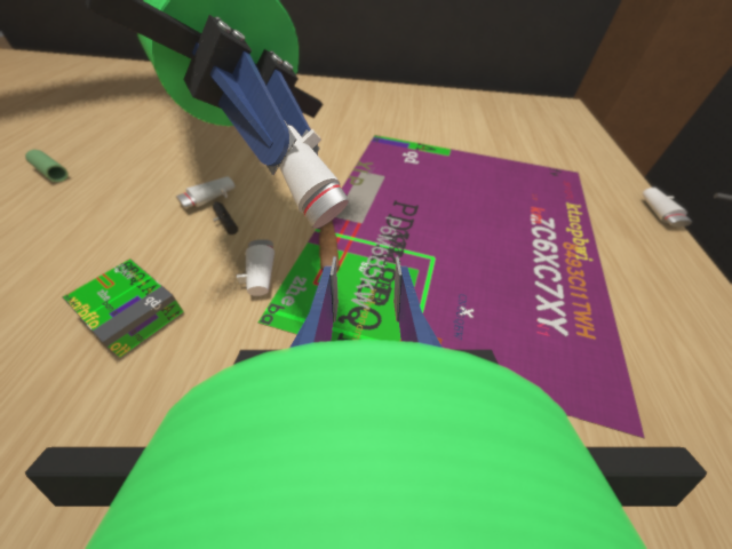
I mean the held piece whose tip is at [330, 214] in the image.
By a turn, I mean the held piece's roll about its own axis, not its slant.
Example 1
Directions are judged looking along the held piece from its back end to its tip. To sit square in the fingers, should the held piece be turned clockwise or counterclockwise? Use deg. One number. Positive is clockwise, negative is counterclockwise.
17
